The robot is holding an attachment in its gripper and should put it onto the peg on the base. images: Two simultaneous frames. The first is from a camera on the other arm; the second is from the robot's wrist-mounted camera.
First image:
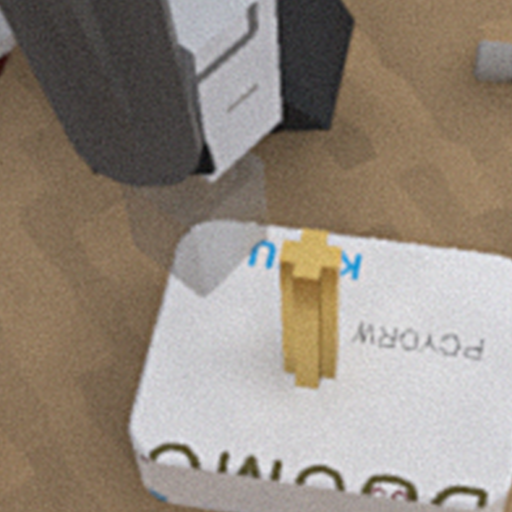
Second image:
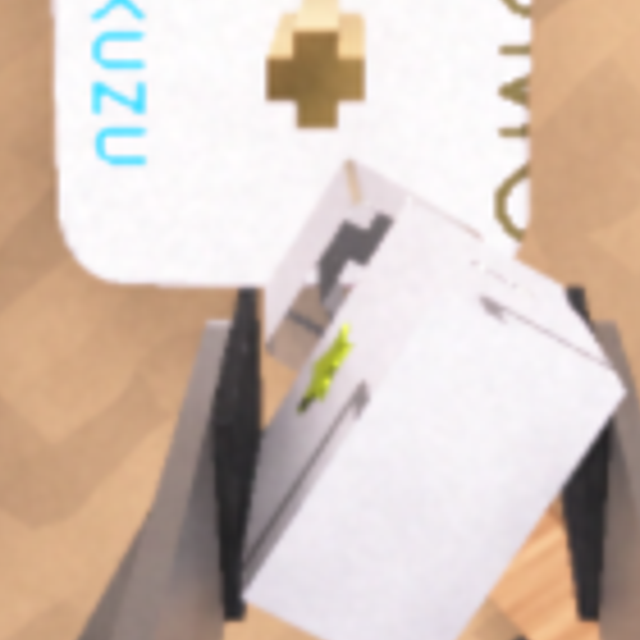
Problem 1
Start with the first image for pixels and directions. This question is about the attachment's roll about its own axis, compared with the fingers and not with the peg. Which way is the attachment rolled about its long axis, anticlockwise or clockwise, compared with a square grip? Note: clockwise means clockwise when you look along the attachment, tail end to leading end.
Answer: Clockwise
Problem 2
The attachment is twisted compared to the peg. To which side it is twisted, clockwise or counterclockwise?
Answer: Clockwise
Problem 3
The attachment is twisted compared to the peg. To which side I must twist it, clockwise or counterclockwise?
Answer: Counterclockwise
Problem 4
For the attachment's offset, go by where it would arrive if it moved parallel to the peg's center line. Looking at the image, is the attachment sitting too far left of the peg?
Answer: Yes
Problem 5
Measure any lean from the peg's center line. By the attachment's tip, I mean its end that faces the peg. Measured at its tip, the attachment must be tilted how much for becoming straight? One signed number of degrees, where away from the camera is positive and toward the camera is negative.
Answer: -3°
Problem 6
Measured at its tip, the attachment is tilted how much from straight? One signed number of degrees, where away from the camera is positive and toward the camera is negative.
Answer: +3°
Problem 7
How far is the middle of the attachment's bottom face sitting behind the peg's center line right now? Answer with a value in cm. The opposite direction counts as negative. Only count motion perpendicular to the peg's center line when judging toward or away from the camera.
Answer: -0.2
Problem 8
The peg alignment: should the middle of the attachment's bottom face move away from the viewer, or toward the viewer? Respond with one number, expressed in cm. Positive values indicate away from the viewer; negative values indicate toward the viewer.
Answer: 0.2
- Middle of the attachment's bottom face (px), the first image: (201, 240)
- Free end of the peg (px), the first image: (310, 253)
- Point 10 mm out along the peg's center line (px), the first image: (310, 218)
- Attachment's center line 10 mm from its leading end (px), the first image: (196, 206)
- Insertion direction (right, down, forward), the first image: [0.02, 0.49, 0.87]
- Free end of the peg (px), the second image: (316, 79)
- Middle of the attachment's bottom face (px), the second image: (374, 263)
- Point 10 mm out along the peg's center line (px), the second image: (313, 96)
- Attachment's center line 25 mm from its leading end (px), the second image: (392, 336)
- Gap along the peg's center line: 0.8 cm
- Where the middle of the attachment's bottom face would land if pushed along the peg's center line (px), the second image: (373, 244)
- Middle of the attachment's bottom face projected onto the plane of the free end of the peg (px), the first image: (205, 267)
